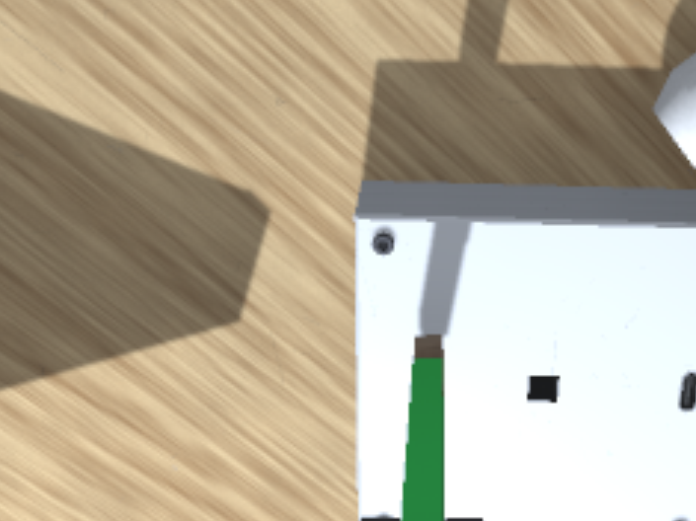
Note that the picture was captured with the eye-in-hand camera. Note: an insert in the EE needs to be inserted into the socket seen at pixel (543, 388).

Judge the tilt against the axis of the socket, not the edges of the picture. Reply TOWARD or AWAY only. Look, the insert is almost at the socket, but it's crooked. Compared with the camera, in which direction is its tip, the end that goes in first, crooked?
AWAY

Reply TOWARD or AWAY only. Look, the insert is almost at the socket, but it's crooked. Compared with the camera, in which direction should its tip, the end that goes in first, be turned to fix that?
TOWARD

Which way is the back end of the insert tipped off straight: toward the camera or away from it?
The back end is tipped toward the camera.

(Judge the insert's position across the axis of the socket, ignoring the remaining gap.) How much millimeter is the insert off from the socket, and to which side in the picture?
22.1 mm to the left

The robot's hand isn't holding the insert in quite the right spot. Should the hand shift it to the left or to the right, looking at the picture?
It should shift it to the right.

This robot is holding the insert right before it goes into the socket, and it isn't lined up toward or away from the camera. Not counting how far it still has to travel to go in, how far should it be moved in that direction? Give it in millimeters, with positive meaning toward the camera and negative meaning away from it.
-13.5 mm
